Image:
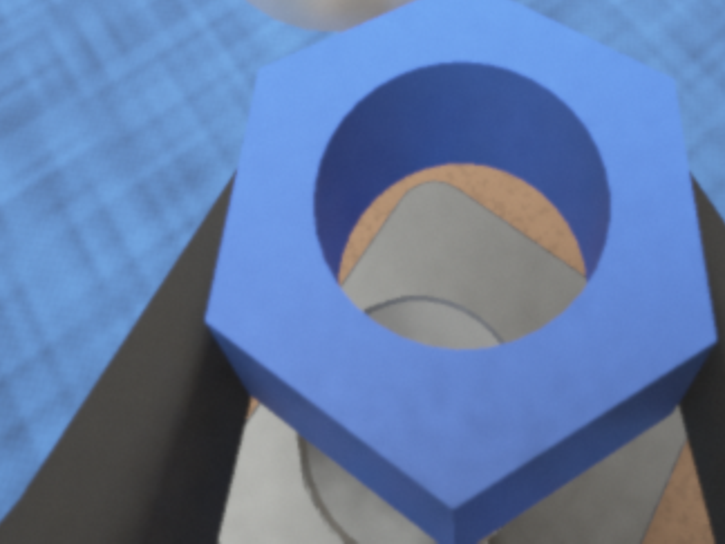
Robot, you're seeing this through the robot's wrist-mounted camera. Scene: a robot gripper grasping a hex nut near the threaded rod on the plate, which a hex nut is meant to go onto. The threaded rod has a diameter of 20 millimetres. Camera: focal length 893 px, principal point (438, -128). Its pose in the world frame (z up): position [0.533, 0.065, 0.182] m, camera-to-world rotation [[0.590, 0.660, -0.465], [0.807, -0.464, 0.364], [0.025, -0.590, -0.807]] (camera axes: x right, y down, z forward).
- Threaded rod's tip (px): (417, 421)
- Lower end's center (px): (462, 280)
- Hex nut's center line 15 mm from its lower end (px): (461, 201)
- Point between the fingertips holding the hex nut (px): (461, 207)
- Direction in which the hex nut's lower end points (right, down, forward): [0.02, 0.70, 0.71]
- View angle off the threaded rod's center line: 5°
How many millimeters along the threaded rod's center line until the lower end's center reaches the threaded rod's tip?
Hard to tell when looking along the axis: probably 3 to 14 mm. A side view would settle it.
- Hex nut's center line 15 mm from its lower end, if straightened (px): (472, 233)
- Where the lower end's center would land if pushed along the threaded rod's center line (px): (459, 294)
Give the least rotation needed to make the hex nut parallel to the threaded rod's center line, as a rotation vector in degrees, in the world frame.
[3, 8, 0]
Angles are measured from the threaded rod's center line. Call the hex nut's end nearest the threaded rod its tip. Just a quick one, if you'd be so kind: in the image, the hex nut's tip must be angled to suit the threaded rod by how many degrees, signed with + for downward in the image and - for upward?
-9°
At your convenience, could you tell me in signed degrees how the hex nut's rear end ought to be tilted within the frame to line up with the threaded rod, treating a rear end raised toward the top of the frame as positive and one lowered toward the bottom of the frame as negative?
-9°
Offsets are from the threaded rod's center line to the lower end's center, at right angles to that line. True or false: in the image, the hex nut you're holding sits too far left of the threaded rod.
False
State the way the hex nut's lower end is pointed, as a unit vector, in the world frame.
[0.15, -0.05, -0.99]
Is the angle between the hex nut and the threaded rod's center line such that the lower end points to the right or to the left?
Right
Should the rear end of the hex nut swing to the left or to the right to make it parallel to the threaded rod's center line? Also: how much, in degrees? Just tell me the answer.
Right, 3°
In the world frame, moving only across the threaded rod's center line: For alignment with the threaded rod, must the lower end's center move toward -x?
No
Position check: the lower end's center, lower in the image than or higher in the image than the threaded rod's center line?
Higher
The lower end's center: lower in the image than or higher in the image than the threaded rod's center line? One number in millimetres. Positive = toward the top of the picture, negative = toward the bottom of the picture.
10
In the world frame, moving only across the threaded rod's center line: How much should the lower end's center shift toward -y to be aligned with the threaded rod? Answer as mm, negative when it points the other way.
9
